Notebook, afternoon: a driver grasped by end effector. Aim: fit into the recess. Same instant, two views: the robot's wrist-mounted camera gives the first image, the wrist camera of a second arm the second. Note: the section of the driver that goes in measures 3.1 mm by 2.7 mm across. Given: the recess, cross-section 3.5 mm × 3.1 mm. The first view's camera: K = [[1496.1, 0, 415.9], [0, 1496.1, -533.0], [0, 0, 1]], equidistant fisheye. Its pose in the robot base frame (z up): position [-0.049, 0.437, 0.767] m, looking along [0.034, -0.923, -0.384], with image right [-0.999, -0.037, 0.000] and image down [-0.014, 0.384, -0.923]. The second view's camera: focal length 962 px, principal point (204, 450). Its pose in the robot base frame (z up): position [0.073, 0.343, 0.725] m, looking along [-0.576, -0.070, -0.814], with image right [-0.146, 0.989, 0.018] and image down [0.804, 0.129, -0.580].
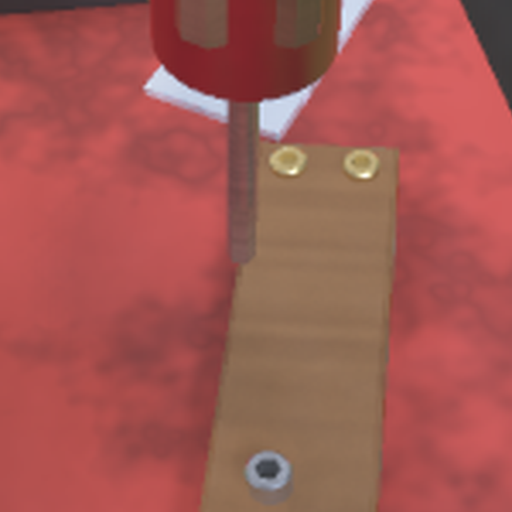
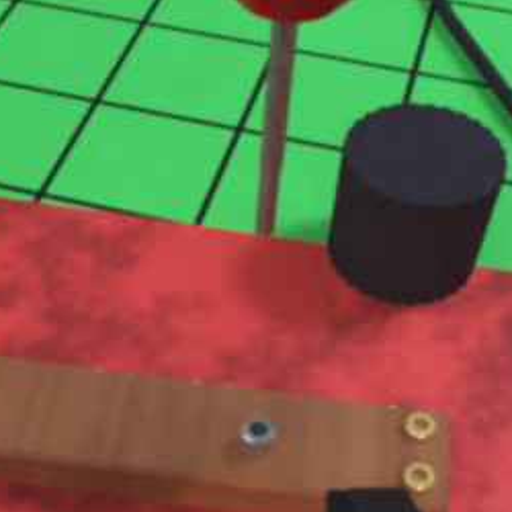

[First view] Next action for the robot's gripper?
Swing the driver's rear end 4.7 degrees left, pivoting on its leading end. Roll it 2.1 degrees clockwise, as seen from its rear end. Shift the driver 1.9 mm closer to the camera. Then push it straight in.
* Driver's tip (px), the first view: (241, 254)
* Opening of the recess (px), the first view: (267, 468)
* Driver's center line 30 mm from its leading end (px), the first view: (244, 65)
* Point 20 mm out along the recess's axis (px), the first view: (255, 389)
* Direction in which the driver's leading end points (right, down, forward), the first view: [-0.08, 0.92, 0.39]
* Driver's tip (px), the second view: (264, 230)
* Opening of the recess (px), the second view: (258, 428)
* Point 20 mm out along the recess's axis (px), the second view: (266, 352)
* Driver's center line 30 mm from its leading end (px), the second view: (286, 9)
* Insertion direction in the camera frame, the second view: [-0.02, 0.58, 0.81]
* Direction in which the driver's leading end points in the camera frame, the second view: [-0.03, 0.65, 0.76]
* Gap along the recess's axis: 44.5 mm
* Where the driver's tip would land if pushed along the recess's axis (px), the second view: (246, 427)
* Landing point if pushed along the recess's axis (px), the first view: (269, 455)
